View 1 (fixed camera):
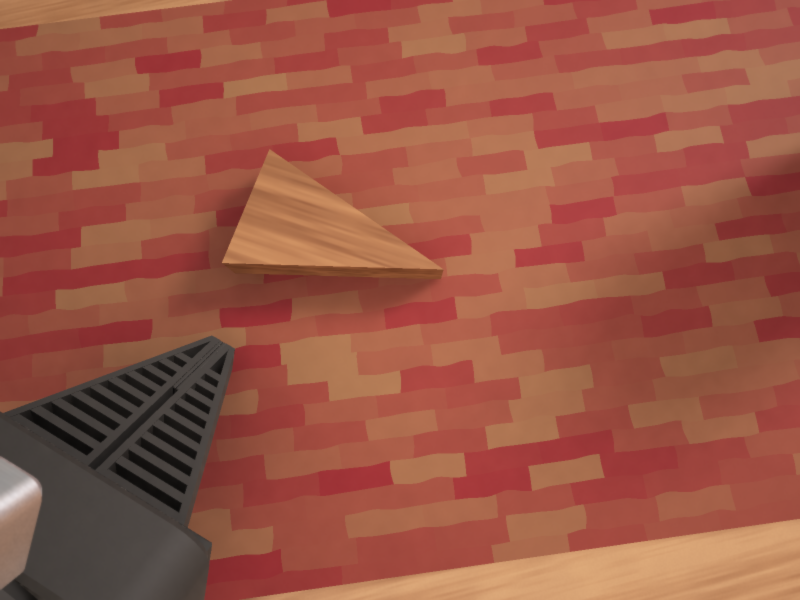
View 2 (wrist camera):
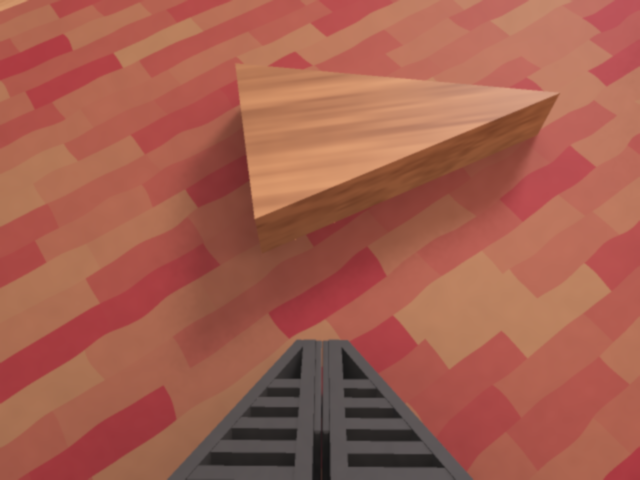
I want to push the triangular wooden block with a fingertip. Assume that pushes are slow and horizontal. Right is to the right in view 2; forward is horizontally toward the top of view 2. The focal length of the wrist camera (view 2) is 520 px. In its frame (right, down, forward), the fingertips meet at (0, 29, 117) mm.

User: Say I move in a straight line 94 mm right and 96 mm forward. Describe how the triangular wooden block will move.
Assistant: It slides along with almost no turn.
